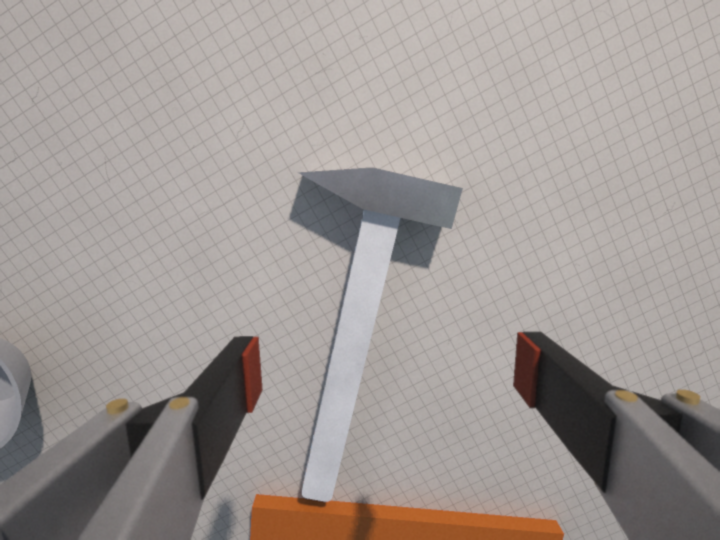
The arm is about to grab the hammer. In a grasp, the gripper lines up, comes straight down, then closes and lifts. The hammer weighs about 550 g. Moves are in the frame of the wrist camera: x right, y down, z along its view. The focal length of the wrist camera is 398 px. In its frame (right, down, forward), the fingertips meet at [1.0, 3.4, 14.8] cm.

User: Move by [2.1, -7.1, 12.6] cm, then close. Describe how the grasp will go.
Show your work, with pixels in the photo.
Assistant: Open fingertips: [336, 216] and [473, 214]
Their height above the table: 1.4 cm
Way in: clear.
The fingers overlap it by 1.3 cm from their tips.
Width at the pads: 6.9 cm
Once gripped, the pads press on it about 15° from head-on.
Weight: about 550 g
Center of mass: [385, 217], 1.2 cm horizontally from the middle of where it's gripped
The pads can hold that.
Answer: It's held firmly, and lifts cleanly.

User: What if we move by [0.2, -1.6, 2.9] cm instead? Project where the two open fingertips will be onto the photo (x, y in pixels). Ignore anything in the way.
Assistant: [281, 311] and [493, 308]

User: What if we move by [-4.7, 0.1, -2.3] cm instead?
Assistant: [93, 384] and [394, 379]

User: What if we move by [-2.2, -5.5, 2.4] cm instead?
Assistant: [225, 222] and [442, 218]

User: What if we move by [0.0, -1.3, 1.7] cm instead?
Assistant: [271, 322] and [498, 318]

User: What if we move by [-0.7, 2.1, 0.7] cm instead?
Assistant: [247, 413] and [489, 409]

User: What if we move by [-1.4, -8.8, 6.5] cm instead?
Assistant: [265, 169] and [441, 167]

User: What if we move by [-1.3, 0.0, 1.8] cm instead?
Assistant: [241, 353] and [466, 349]

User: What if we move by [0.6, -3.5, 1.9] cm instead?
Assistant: [285, 268] and [510, 265]
